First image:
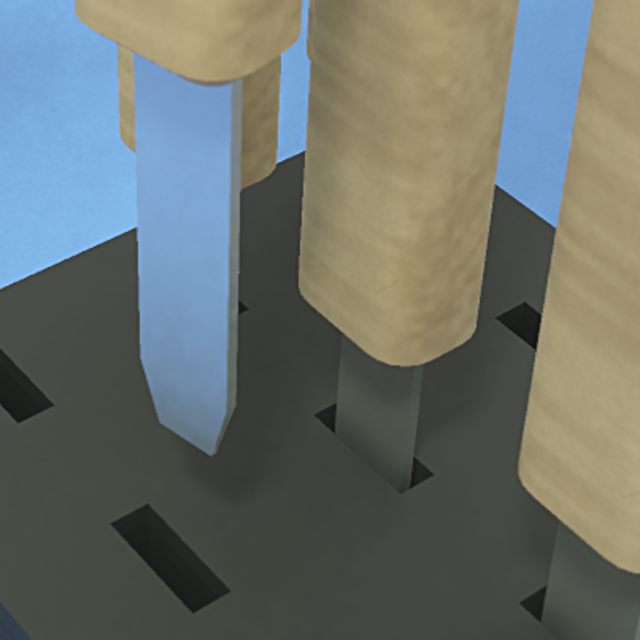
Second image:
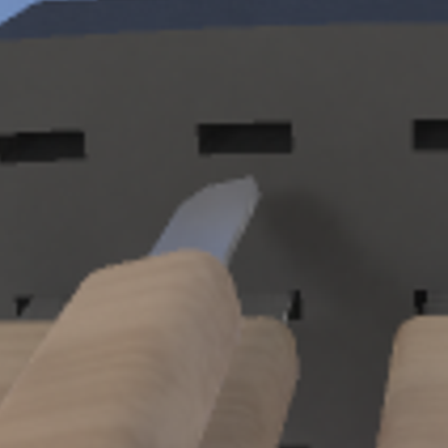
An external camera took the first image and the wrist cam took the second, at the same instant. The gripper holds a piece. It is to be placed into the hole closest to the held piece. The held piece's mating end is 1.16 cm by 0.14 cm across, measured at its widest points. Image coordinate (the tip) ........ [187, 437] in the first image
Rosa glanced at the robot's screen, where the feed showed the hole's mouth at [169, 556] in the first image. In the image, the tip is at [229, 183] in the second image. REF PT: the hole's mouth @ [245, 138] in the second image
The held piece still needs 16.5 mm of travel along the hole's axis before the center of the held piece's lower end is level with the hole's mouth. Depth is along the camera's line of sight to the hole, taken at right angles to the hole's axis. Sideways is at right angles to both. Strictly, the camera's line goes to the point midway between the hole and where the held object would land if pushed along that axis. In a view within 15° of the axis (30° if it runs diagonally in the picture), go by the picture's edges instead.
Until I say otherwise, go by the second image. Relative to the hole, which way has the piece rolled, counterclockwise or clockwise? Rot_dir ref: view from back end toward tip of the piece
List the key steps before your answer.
Across its tip, its midline runs from [206, 189] to [252, 178]
Matched to the hole, that would run from [205, 184] to [253, 183]
So it's rolled about 11° counterclockwise
Answer: Counterclockwise
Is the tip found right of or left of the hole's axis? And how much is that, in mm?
1.5 mm right
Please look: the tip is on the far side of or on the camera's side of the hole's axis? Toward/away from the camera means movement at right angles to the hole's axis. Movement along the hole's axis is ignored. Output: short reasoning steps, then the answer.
The second image: tip at [229, 183], hole at [245, 138]
The first image: tip at [187, 437], hole at [169, 556]
Let g be the gap along the axis, d the offset away from the second image's camera, and s the offset to the right in the second image
s ≈ 1.5 mm
In the second image it looks 6.9 mm out along the axis: 0.31 g + 0.95 d - 0.01 s = 6.9
In the first image it looks 12.0 mm out along the axis: 0.65 g + 0.03 d + 0.76 s = 12.0
Solving: g = 16.6 mm, d = 1.9 mm
Answer: Far side
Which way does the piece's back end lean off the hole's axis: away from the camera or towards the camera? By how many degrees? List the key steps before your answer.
Tip at [229, 183]
50 mm back along its center line: [160, 310]
If it were straight, that would be at [157, 311]
The difference has a component of 2.3 px towards the camera
At about 7.79 px/mm, that's 2.3 / 7.79 = 0.3 mm
Its back end leans asin(0.3 / 50) = 0° that way
Answer: 0°
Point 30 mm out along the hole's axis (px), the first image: [169, 351]
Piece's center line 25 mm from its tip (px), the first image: [187, 249]
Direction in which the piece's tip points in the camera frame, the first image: [0.00, 0.78, 0.63]
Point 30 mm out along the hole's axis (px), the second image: [210, 195]
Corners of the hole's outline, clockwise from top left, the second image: [196, 124], [291, 121], [293, 152], [198, 155]
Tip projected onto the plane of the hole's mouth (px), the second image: [247, 153]
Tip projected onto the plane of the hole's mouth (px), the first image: [186, 545]
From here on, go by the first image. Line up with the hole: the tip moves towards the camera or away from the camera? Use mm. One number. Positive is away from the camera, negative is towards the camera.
-1.6
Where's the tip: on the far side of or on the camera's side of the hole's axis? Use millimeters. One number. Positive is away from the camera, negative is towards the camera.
1.6
